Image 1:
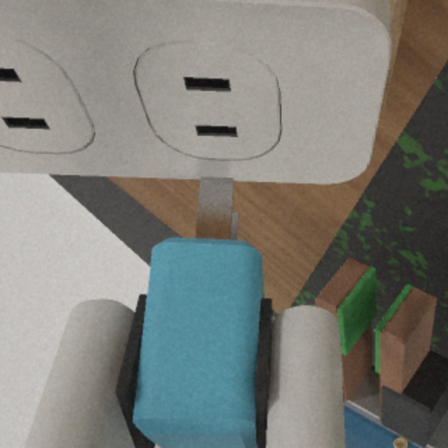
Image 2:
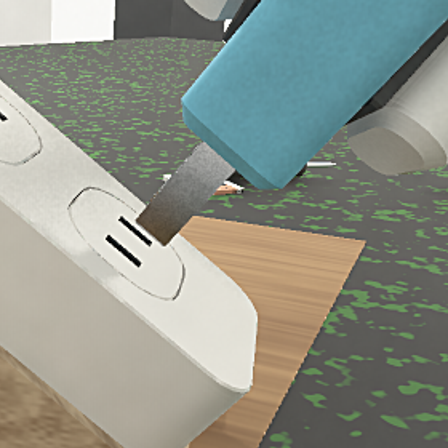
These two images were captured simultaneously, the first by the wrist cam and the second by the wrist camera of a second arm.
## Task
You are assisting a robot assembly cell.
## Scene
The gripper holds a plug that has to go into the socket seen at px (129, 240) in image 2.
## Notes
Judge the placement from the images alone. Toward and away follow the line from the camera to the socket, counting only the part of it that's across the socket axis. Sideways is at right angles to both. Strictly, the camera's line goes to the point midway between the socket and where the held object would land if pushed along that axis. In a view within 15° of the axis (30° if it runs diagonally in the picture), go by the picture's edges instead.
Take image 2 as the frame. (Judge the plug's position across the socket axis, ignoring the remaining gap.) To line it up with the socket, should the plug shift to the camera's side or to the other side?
the other side

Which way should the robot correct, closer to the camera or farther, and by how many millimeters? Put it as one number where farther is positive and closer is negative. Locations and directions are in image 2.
+14 mm
